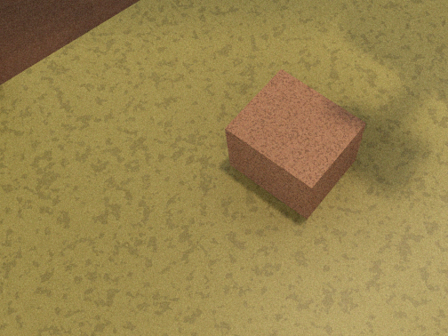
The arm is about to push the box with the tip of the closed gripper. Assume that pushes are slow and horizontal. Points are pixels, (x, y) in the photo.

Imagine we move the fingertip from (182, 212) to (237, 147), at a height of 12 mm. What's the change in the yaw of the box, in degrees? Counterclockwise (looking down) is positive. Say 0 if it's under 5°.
-30
